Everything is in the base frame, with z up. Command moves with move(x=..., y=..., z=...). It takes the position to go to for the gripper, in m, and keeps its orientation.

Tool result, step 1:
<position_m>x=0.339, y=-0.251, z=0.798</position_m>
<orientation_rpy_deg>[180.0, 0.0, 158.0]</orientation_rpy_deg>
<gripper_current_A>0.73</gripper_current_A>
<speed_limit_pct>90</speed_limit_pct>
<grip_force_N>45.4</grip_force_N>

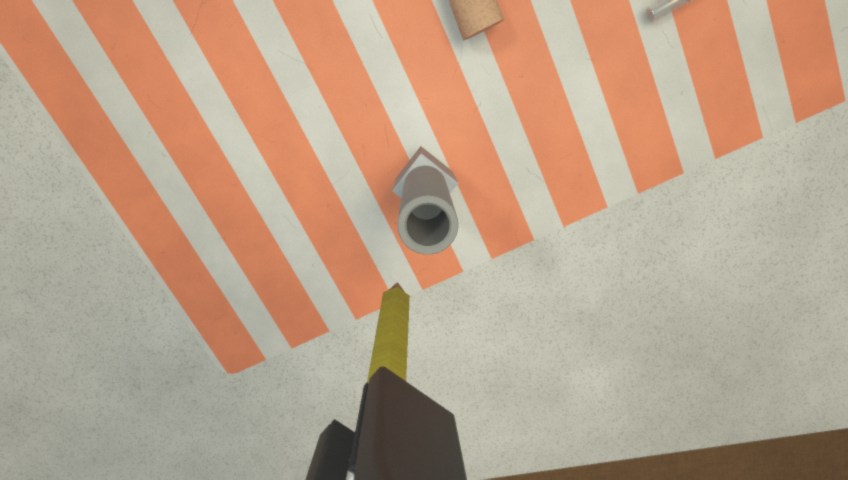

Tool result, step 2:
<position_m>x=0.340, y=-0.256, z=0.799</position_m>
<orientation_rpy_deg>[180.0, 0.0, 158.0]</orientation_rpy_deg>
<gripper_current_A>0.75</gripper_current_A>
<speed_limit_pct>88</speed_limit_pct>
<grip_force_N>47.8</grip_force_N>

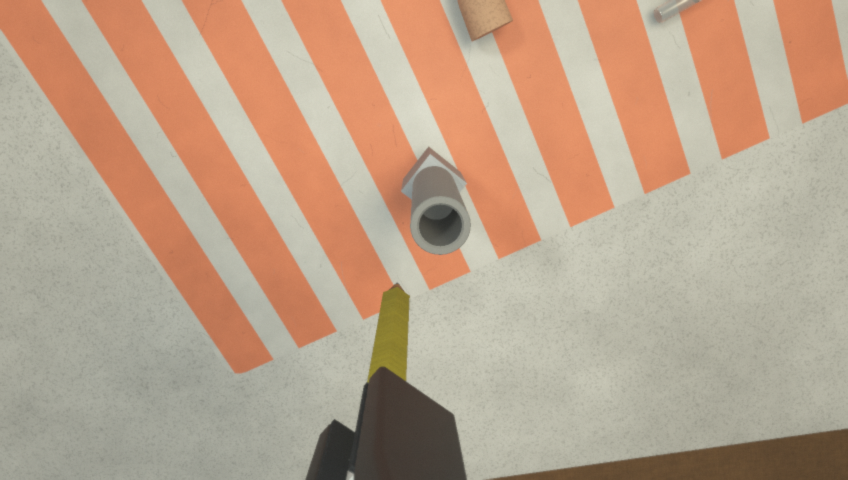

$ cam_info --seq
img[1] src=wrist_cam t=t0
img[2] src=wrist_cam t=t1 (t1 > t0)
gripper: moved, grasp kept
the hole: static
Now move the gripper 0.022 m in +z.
move(x=0.340, y=-0.256, z=0.821)
